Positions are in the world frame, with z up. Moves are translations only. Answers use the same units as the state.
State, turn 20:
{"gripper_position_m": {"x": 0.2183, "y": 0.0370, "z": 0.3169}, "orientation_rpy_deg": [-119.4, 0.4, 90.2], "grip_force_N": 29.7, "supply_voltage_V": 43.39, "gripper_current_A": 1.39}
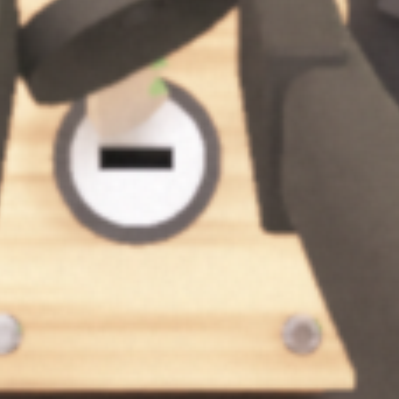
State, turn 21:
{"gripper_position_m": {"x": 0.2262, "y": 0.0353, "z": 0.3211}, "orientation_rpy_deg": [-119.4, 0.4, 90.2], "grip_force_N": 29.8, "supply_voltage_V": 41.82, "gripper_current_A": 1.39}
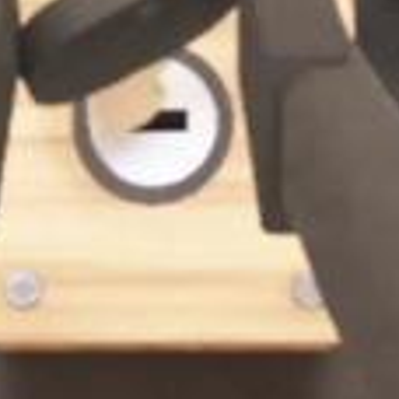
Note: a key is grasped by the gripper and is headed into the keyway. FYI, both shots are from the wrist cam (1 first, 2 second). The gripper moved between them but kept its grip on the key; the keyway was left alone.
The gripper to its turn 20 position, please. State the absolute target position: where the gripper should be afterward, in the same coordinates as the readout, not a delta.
{"x": 0.2183, "y": 0.0370, "z": 0.3169}

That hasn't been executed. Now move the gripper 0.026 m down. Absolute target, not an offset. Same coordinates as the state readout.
{"x": 0.2262, "y": 0.0353, "z": 0.2951}
